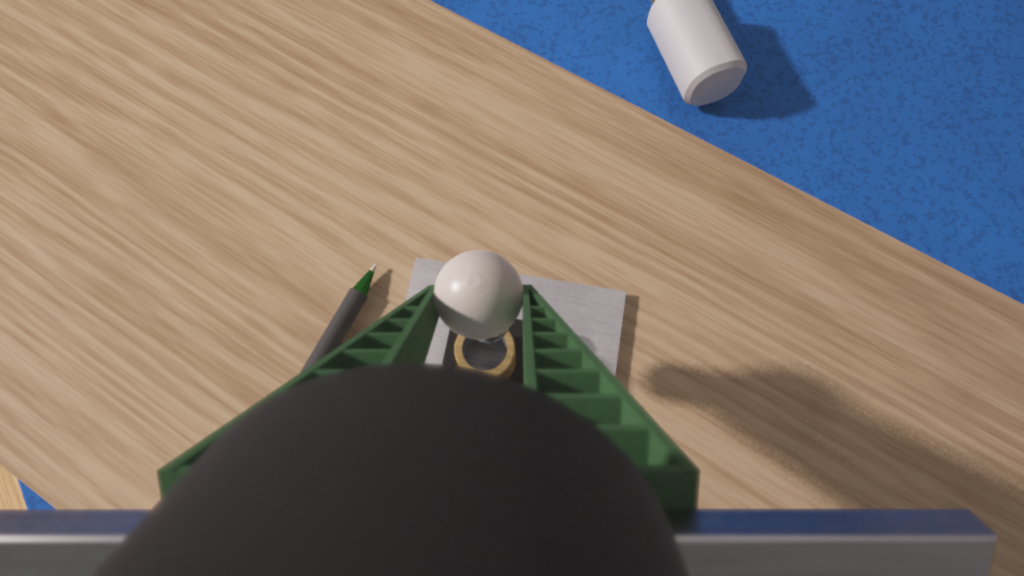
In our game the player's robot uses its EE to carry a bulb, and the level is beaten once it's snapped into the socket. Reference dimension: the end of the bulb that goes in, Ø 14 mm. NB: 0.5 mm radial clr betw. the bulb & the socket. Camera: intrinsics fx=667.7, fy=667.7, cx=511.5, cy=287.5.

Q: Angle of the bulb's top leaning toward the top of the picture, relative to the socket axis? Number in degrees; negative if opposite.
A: -1.3
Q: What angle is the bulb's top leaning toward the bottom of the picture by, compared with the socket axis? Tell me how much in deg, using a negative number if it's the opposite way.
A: 1.3
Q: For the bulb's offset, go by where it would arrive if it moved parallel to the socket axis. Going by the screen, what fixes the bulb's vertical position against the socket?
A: Bring it lower
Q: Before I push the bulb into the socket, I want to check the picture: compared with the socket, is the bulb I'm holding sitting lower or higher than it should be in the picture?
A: higher
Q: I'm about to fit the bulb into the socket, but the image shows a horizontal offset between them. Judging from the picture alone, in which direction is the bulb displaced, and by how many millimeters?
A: Right, 2.0 mm.
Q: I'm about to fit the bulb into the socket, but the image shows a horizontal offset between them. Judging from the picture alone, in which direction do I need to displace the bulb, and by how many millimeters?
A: Left, 2.0 mm.
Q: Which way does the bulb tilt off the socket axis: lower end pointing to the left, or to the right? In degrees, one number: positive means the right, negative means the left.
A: 2.1
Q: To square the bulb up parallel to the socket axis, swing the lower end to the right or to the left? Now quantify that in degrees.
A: 2.1° left
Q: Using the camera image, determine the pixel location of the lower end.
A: [488, 322]
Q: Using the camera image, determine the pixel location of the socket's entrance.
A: [484, 348]
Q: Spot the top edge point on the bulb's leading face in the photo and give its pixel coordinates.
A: [488, 301]
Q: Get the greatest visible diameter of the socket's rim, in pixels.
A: 45
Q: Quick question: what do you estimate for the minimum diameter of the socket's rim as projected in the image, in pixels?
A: 44
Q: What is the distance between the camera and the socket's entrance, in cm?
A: 22.2 cm
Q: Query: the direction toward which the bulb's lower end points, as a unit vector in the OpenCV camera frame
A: [0.06, 0.31, 0.95]
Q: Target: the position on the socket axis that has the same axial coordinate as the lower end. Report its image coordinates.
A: [481, 338]
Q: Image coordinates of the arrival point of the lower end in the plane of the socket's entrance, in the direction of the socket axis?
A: [490, 333]
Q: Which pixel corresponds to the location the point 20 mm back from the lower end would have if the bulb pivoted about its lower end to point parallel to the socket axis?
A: [484, 302]
